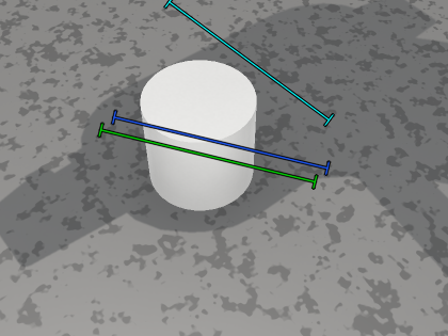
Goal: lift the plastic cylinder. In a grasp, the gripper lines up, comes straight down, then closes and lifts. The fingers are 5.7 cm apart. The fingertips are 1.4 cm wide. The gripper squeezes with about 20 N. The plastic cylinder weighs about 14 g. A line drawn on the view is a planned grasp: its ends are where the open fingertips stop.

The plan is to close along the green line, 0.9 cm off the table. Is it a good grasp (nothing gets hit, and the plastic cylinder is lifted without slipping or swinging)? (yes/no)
yes
